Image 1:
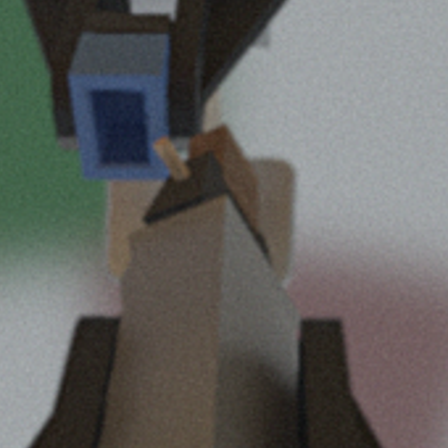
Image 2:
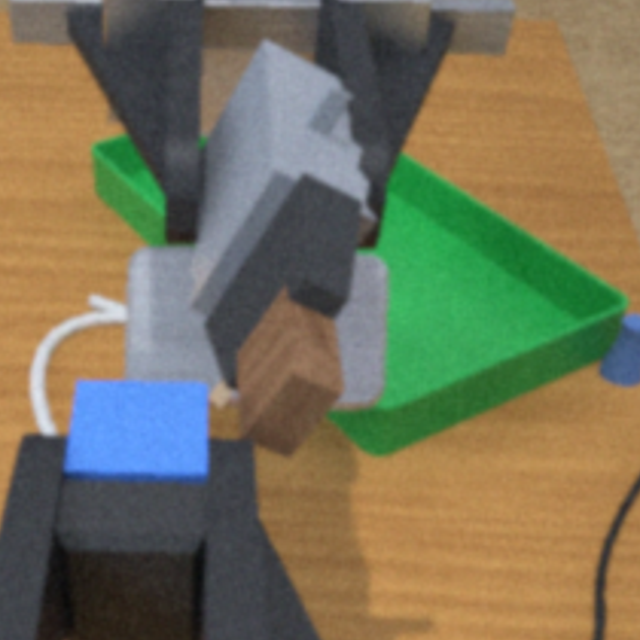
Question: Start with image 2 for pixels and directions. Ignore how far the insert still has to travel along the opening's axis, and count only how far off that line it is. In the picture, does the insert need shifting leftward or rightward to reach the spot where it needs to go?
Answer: It needs shifting leftward.

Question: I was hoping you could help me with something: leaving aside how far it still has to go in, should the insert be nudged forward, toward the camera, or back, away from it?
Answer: back

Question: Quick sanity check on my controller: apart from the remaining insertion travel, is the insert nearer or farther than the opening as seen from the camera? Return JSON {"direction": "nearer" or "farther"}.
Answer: {"direction": "nearer"}

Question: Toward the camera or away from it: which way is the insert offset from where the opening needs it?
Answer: Toward
